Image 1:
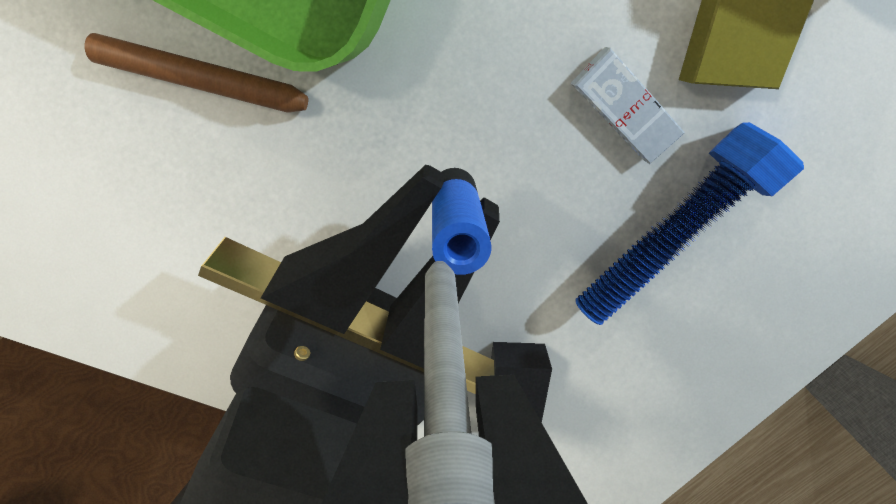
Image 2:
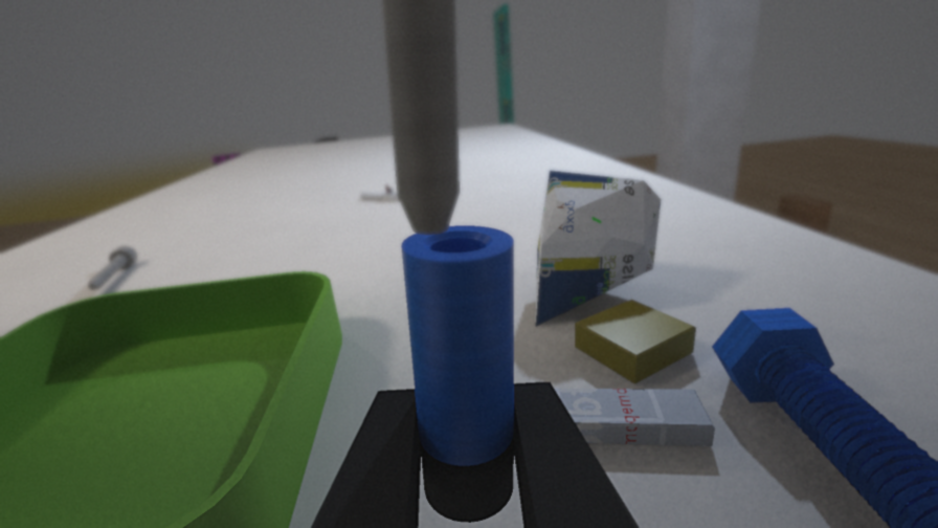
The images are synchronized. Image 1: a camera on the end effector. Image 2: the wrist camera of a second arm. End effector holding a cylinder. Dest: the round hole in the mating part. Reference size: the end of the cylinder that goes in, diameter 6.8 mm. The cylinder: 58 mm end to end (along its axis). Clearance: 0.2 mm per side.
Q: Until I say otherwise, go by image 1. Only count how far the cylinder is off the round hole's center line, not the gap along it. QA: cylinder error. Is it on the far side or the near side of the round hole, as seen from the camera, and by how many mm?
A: Far side, 3 mm
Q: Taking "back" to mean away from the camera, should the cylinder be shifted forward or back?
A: forward
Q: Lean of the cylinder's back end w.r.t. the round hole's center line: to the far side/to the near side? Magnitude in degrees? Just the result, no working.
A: Far side, 1°
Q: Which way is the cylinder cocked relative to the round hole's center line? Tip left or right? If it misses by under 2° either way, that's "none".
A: none
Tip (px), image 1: [439, 268]
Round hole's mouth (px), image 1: [461, 249]
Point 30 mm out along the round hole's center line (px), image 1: [472, 331]
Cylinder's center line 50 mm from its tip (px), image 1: [449, 471]
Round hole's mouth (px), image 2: [457, 241]
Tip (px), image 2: [430, 228]
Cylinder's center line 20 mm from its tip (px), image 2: [420, 25]
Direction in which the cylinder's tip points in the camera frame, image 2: [0.02, 0.93, 0.38]
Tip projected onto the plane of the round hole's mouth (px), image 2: [432, 257]
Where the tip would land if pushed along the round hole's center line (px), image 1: [439, 260]
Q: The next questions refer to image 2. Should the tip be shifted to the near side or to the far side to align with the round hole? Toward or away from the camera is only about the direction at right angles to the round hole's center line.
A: Far side
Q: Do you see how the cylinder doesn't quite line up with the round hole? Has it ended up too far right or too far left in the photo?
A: It's ended up too far left.
